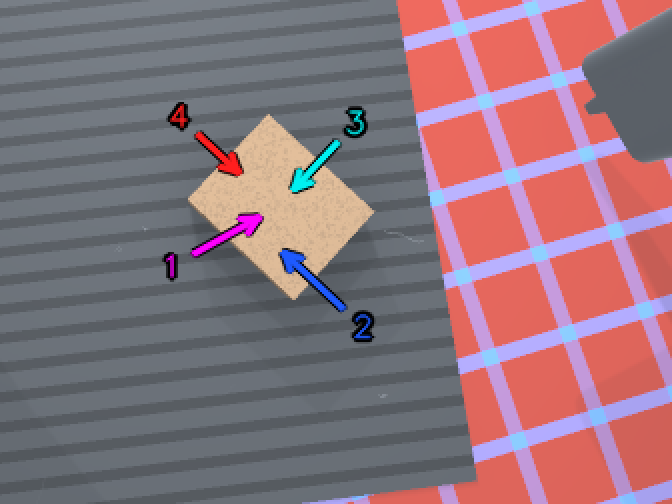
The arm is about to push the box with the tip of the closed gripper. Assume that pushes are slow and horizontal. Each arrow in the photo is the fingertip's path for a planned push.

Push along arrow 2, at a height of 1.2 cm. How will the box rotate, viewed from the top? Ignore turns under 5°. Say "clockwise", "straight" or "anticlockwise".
clockwise
